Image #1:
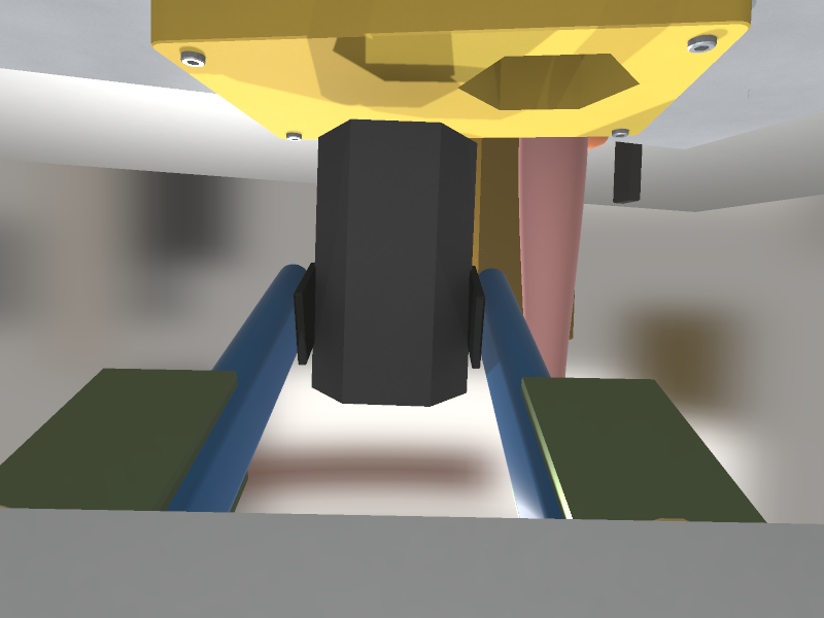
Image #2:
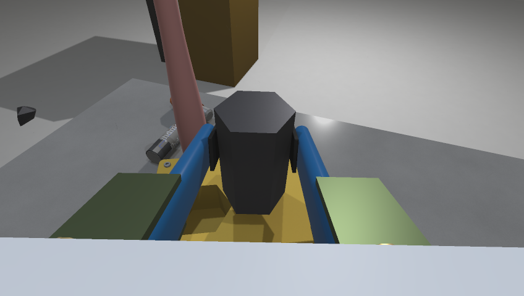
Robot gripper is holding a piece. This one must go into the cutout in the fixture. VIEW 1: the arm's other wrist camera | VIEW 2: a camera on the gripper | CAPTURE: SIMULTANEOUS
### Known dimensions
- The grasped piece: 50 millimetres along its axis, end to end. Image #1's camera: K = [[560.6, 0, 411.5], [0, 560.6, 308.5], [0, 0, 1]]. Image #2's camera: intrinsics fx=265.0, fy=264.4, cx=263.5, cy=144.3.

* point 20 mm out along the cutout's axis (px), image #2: (193, 183)
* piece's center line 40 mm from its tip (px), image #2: (254, 130)
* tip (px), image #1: (397, 140)
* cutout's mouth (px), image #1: (546, 86)
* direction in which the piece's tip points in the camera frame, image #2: [-0.03, 0.74, 0.67]
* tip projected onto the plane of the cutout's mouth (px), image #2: (254, 202)
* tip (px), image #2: (253, 191)

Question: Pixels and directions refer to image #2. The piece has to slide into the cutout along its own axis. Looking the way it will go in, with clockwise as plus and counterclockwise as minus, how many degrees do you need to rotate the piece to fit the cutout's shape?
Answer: -7°

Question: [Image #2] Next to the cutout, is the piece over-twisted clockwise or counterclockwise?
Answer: clockwise

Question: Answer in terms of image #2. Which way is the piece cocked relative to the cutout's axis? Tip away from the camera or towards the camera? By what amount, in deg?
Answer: 0°
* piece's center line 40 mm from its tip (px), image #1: (390, 341)
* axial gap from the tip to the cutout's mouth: 10 mm
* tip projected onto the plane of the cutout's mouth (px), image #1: (398, 89)
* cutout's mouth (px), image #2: (199, 207)
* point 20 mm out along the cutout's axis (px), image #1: (543, 192)
